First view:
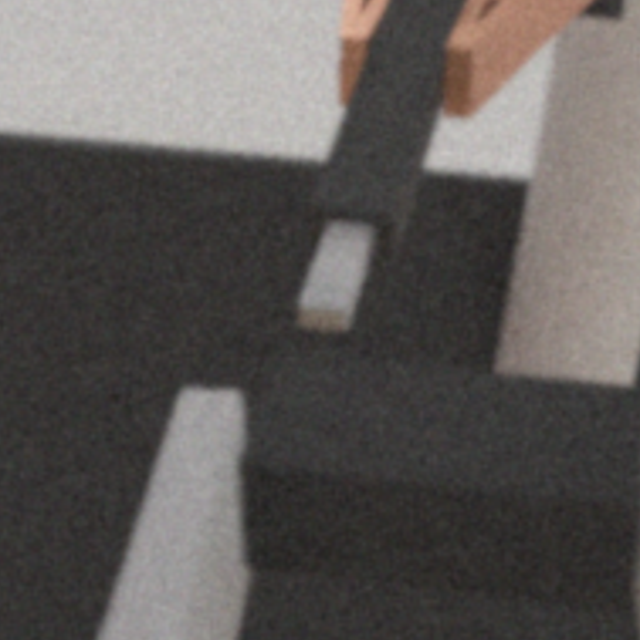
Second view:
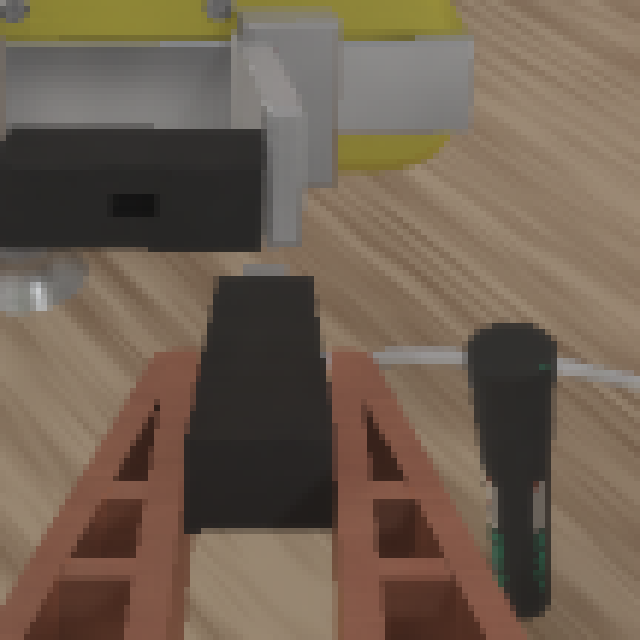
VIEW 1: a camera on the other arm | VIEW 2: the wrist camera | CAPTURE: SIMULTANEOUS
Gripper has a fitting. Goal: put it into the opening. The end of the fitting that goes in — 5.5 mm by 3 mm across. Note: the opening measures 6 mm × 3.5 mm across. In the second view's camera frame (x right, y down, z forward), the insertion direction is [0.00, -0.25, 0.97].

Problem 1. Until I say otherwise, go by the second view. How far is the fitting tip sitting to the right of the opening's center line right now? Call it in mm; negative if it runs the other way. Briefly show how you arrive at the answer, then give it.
Tip at (266, 274), opening at (133, 205)
Gap along the axis ≈ 18.5 mm
Pushed straight in, it lands at (267, 225)
Its miss has a component of 135.3 px right
Scale that way ≈ 7.51 px/mm
Offset = 135.3 / 7.51 = 18.0 mm
Answer: 18.0
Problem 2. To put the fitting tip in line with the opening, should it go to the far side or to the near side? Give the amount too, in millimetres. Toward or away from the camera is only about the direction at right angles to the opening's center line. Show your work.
The second view: tip at (266, 274), opening at (133, 205)
The first view: tip at (322, 318), opening at (453, 409)
Let g be the gap along the axis, d the offset away from the second view's camera, and s the offset to the right in the second view
s ≈ 18.0 mm
In the second view it looks 4.5 mm out along the axis: 0.33 g + 0.94 d - 0.1 s = 4.5
In the first view it looks 6.5 mm out along the axis: 0.59 g - 0.77 d - 0.23 s = 6.5
Solving: g = 18.4 mm, d = 0.3 mm
Answer: near side, 0.3 mm
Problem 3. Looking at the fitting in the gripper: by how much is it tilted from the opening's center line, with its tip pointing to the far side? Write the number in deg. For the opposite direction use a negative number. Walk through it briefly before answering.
Tip at (266, 274)
50 mm back along its center line: (262, 385)
If it were straight, that would be at (261, 454)
The difference has a component of 66.6 px to the near side
At about 9.39 px/mm, that's 66.6 / 9.39 = 7.1 mm
Its back end leans asin(7.1 / 50) = 8° that way, so its tip points to the far side
Answer: 8
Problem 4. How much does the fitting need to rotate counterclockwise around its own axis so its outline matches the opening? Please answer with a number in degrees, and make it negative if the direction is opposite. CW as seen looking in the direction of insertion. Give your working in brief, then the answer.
Across its tip, its midline runs from (243, 274) to (288, 274)
Matched to the opening, that would run from (243, 273) to (288, 274)
So it's rolled about 1° counterclockwise
Answer: -1
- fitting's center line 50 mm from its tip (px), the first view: (398, 98)
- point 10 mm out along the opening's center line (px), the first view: (466, 355)
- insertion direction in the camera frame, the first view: [-0.13, 0.44, -0.89]
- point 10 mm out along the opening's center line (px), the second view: (127, 230)
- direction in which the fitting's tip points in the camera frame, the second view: [0.00, -0.11, 0.99]
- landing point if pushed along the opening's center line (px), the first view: (281, 411)
